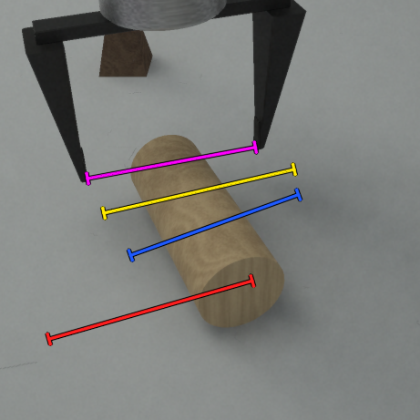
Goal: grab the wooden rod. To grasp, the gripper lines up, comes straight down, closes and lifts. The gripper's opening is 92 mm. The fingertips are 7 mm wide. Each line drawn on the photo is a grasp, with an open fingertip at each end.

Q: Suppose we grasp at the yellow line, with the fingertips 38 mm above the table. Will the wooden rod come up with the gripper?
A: No.
